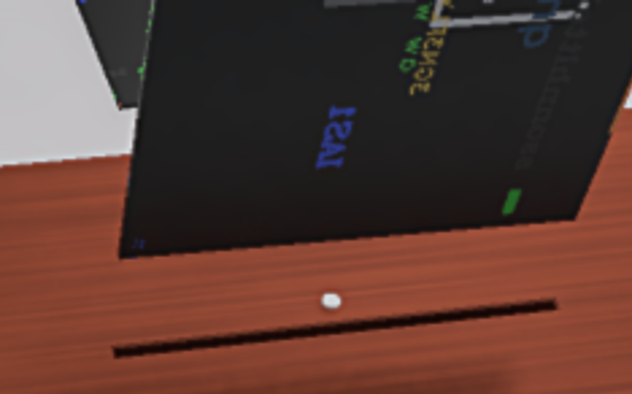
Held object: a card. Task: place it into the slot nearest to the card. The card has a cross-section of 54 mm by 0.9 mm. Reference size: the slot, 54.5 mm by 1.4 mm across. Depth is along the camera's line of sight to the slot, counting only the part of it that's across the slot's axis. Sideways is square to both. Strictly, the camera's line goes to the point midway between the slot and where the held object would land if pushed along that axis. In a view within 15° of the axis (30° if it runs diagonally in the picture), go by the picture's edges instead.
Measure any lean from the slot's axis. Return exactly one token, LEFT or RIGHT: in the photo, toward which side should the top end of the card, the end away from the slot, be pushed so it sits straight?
RIGHT
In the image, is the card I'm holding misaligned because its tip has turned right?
Yes
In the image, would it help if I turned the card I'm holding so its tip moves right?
No
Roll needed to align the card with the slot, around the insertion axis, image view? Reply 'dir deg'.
ccw 2
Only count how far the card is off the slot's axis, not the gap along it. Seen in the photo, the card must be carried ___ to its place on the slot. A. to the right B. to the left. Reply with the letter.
A
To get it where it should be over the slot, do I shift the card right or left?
right
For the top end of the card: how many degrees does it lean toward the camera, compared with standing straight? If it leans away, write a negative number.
-6°
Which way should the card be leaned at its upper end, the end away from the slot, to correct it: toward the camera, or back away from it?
Toward the camera
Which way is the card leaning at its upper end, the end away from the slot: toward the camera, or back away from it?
Back away from it
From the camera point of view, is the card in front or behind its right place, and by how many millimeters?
Behind, 4 mm
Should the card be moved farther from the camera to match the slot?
No
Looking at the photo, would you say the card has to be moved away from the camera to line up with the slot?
No
